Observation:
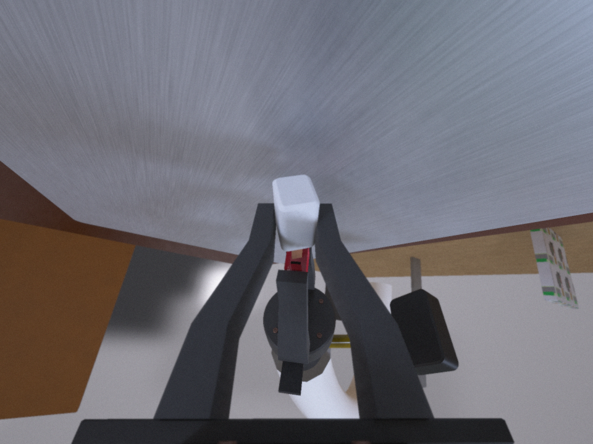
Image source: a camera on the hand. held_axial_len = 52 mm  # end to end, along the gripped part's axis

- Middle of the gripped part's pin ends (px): (294, 249)
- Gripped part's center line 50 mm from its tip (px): (295, 192)
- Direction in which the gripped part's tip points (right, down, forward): [-0.01, 0.64, 0.77]
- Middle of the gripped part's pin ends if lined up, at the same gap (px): (296, 248)
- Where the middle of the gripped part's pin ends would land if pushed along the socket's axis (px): (295, 255)
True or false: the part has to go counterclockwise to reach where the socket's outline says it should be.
False.
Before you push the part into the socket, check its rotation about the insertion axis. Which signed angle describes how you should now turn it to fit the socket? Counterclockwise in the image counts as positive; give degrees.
-19.3°
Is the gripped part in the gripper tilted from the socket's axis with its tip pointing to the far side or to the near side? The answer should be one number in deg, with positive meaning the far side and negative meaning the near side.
-6.1
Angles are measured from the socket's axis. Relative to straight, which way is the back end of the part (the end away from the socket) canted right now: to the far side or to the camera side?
Far side
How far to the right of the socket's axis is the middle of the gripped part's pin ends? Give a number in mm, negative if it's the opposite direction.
-0.9
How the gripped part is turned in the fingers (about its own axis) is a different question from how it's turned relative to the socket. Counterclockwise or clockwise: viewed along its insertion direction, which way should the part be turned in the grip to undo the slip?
It should be turned clockwise in the grip.
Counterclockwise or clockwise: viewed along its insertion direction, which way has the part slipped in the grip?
It has slipped counterclockwise in the grip.
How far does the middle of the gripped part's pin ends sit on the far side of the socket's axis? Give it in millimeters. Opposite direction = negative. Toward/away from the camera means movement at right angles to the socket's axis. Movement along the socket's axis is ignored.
-0.6
